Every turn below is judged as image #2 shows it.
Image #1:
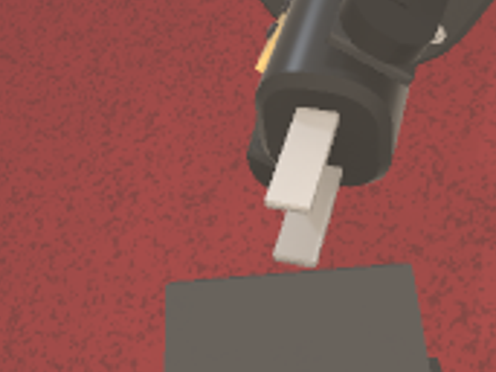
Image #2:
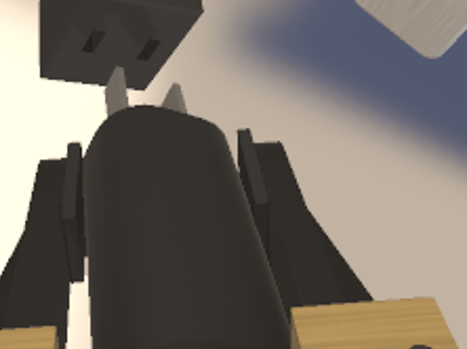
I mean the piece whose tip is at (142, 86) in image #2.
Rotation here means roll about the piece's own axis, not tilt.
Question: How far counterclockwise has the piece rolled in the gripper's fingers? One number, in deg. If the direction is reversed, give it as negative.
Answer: -28

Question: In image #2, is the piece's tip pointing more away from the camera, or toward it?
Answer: Away
